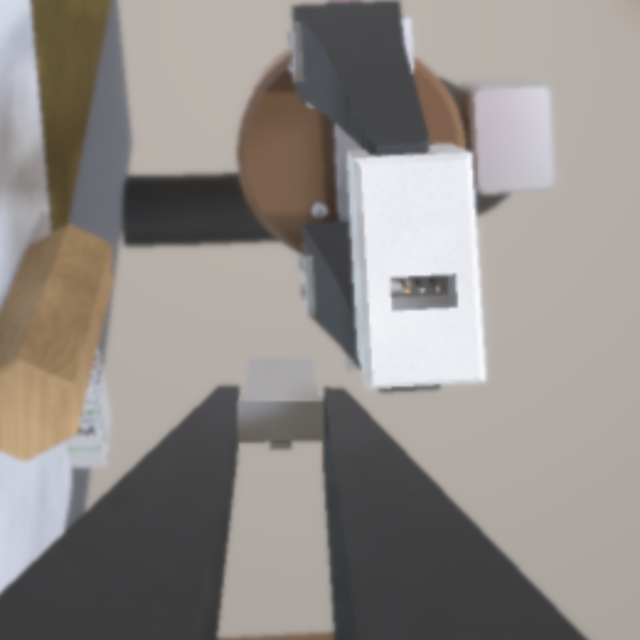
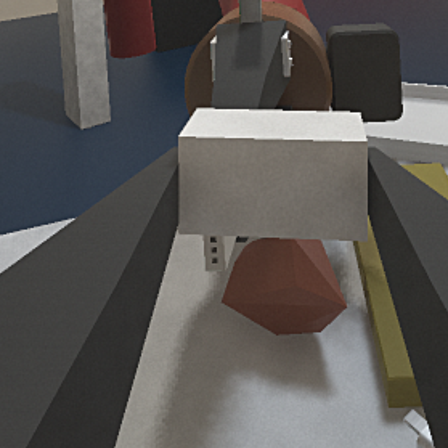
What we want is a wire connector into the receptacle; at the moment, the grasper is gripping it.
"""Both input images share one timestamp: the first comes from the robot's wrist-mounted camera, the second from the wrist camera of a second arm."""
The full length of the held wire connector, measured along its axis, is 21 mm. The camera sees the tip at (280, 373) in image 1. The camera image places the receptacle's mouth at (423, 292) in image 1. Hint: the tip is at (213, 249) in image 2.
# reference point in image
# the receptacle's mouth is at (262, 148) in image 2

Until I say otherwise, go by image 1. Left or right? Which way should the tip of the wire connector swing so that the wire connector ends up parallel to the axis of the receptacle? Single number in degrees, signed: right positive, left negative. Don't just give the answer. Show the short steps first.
Tip at (280, 373)
20 mm back along its center line: (280, 417)
If it were straight, that would be at (279, 423)
The difference has a component of 2.4 px right
At about 7.13 px/mm, that's 2.4 / 7.13 = 0.3 mm
Its tail end leans asin(0.3 / 20) = 1° that way, so its tip points left
=> +1

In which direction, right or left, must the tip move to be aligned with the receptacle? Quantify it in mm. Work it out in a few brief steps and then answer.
Tip at (280, 373), receptacle at (423, 292)
Gap along the axis ≈ 0.3 mm
Pushed straight in, it lands at (280, 372)
Its miss has a component of 158.4 px left
Scale that way ≈ 6.06 px/mm
Offset = 158.4 / 6.06 = 26.1 mm
=> 26.1 mm right

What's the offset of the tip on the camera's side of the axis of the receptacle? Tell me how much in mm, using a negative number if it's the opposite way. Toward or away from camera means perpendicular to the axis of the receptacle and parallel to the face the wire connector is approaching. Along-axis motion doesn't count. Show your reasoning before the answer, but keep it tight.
Image 1: tip at (280, 373), receptacle at (423, 292)
Image 2: tip at (213, 249), receptacle at (262, 148)
Let g be the gap along the axis, d the offset away from image 1's camera, and s the offset to the right in image 1
s ≈ -26.1 mm
In image 1 it looks -1.5 mm out along the axis: 0.29 g + 0.91 d + 0.29 s = -1.5
In image 2 it looks -24.3 mm out along the axis: 0.38 g - 0.03 d + 0.93 s = -24.3
Solving: g = 0.4 mm, d = 6.5 mm
=> -6.5

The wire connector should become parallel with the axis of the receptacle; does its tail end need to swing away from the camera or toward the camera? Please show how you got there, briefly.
If it were straight, the wire connector would be seen about 19° from end-on
It's seen about 17° from end-on
Its tail end leans 19 - 17 = 2° toward the camera, so its tip points away from the camera
=> away

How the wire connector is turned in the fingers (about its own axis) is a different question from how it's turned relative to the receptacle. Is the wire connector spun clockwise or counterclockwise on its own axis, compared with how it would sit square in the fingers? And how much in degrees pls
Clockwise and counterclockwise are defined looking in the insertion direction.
1 degree counterclockwise
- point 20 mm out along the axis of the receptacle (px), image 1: (446, 328)
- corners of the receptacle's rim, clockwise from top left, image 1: (389, 277), (456, 273), (458, 307), (391, 311)
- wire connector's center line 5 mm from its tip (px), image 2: (218, 238)
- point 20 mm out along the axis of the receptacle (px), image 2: (269, 119)
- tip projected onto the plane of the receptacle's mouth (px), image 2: (213, 250)

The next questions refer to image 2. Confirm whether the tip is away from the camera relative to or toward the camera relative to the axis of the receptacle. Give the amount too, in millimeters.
26.6 mm away

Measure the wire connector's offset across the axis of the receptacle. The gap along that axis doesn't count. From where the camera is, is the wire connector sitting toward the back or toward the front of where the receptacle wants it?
back
